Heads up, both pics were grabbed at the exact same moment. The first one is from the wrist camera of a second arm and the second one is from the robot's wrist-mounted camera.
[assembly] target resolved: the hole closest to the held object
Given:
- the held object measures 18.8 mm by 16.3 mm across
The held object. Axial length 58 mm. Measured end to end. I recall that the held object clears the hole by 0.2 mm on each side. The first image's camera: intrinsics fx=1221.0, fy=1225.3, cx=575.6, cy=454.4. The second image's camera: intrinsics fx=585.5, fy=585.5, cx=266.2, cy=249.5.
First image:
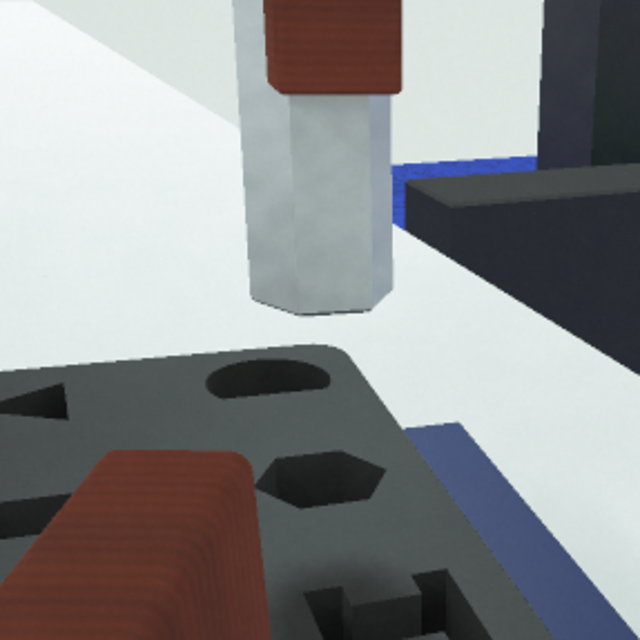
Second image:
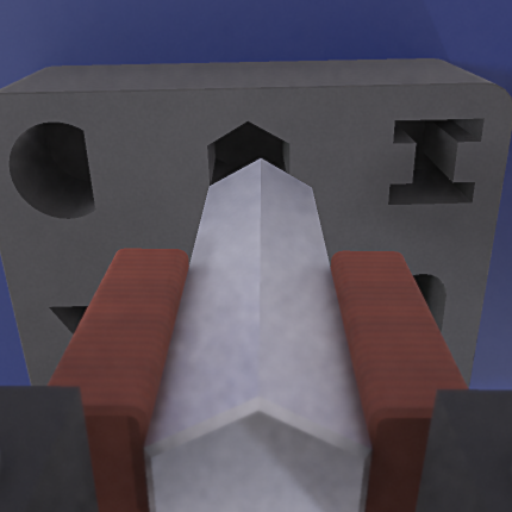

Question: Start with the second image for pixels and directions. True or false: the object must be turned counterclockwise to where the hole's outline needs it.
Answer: True

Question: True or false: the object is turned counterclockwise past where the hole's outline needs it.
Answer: False

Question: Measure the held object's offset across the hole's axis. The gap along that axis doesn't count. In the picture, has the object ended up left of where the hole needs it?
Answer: No

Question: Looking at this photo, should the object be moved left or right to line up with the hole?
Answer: It should be moved left.

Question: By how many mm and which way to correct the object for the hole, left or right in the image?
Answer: 2 mm left

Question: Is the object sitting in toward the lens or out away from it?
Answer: in

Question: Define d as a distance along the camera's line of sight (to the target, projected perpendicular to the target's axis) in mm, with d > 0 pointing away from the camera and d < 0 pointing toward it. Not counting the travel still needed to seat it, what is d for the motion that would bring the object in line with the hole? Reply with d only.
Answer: 1
